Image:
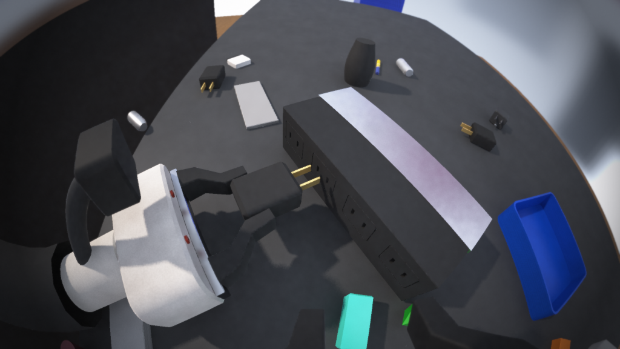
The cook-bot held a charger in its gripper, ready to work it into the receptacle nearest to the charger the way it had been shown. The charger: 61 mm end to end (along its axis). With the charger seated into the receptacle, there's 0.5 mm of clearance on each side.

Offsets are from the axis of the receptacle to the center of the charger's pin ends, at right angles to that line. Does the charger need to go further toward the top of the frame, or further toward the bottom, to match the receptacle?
Further toward the bottom

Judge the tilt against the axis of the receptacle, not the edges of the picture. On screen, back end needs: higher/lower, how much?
Lower, 2°

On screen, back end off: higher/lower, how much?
Higher, 2°

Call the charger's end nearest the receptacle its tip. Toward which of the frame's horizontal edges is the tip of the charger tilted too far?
Toward the bottom edge
